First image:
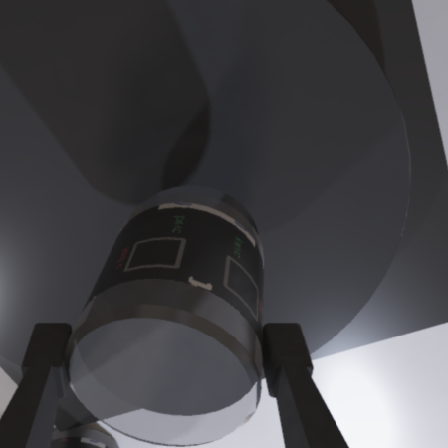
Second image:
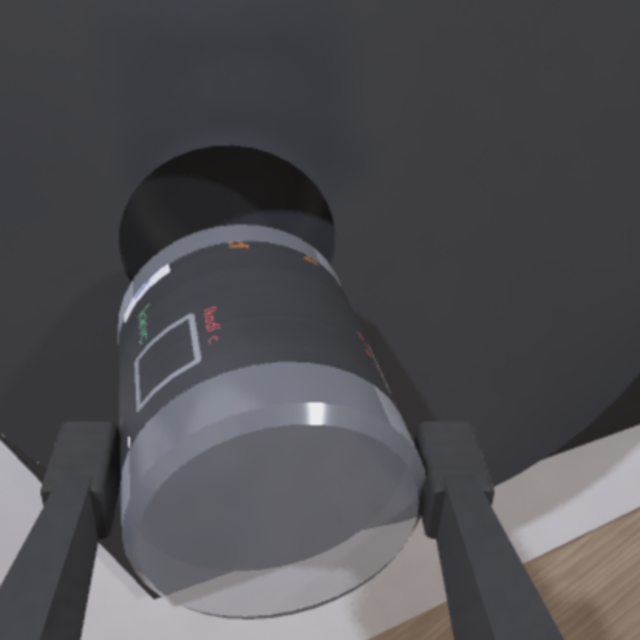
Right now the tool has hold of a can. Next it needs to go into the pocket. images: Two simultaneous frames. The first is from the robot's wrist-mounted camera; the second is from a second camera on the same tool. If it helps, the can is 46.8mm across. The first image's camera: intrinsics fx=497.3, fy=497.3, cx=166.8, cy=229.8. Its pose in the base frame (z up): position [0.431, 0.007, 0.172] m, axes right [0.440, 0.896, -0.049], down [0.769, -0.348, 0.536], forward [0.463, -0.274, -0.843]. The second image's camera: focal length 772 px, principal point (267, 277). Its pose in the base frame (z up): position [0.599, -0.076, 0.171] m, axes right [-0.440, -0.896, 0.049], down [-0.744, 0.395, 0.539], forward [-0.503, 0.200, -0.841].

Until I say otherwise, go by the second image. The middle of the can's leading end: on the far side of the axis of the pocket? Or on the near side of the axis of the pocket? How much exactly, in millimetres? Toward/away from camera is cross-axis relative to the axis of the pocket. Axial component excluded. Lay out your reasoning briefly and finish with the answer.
The second image: leading end at (232, 319), pocket at (228, 246)
The first image: leading end at (189, 254), pocket at (191, 245)
Let g be the gap along the axis, d the offset away from the second image's camera, and s the offset to the right in the second image
s ≈ 0.7 mm
In the second image it looks 15.1 mm out along the axis: 0.5 g + 0.86 d = 15.1
In the first image it looks 3.0 mm out along the axis: 0.56 g - 0.83 d - 0.02 s = 3.0
Solving: g = 16.9 mm, d = 7.8 mm
Final answer: far side, 7.8 mm

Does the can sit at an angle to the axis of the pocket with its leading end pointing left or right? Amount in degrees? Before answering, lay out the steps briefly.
Leading end at (232, 319)
50 mm back along its center line: (275, 507)
If it were straight, that would be at (236, 509)
The difference has a component of 39.5 px right
At about 6.48 px/mm, that's 39.5 / 6.48 = 6.1 mm
Its back end leans asin(6.1 / 50) = 7° that way, so its leading end points left
Final answer: left, 7°

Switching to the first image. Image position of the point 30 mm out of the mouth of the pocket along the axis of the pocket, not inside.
(190, 299)

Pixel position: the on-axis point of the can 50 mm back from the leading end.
(161, 373)

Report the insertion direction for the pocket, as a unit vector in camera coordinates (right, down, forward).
[0.05, -0.54, 0.84]

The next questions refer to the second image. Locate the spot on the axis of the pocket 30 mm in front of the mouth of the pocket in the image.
(229, 327)

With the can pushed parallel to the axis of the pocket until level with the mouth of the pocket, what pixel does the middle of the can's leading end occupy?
(231, 275)

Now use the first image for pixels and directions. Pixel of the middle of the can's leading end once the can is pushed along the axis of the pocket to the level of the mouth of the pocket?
(190, 226)
